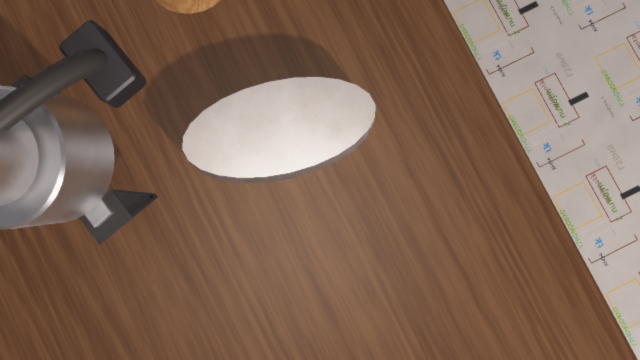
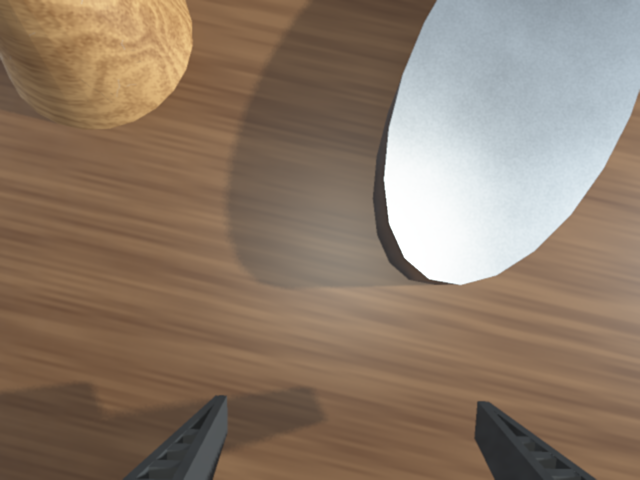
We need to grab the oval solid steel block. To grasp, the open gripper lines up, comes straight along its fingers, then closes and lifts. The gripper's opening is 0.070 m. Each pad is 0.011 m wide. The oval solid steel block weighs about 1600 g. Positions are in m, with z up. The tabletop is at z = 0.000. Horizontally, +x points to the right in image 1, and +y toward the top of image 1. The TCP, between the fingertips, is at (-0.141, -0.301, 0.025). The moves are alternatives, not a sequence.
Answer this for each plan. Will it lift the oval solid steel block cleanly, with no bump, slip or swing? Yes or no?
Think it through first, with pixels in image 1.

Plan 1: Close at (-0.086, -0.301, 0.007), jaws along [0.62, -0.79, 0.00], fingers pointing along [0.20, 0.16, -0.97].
Open fingertips: (172, 127) and (230, 201)
Their height above the table: 0.007 m
Way in: clear.
The fingers overlap it by 0.021 m from their tips.
They meet a corner or a slope.
That's too steep for friction to hold.
Answer: No

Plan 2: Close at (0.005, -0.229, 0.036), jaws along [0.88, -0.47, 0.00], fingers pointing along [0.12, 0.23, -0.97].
Open fingertips: (283, 35) and (370, 80)
Their height above the table: 0.036 m
Way in: clear.
Between the pads: nothing. They close 0.024 m to the side of it.
Answer: No
